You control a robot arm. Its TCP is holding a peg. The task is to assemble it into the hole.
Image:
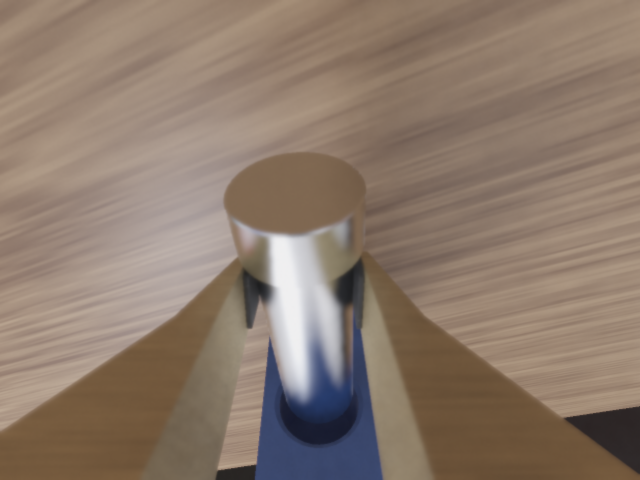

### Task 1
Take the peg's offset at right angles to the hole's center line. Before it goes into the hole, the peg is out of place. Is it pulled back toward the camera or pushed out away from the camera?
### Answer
Pushed out
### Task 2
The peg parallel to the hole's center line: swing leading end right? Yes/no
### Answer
no
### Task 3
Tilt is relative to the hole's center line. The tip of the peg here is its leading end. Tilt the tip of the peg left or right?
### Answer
Left
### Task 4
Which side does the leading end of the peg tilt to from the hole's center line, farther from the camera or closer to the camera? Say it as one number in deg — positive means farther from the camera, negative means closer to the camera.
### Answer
0
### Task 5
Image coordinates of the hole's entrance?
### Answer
(318, 401)
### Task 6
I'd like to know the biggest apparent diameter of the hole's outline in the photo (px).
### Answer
79
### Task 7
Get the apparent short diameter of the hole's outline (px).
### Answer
77
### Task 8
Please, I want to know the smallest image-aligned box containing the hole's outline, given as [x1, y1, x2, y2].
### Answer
[279, 365, 358, 442]
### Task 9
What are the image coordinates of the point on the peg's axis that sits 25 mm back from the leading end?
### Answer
(315, 361)
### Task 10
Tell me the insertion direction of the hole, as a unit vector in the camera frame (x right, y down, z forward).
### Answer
[0.03, 0.73, 0.68]
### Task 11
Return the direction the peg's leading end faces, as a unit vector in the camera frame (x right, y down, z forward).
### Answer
[0.06, 0.72, 0.69]
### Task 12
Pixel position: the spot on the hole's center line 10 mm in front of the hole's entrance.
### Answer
(318, 390)
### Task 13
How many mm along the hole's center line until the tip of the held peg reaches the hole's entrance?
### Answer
3 mm
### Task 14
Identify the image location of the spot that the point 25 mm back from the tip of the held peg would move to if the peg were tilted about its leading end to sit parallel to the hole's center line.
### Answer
(317, 360)
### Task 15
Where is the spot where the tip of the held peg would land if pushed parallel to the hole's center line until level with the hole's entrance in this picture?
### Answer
(319, 394)
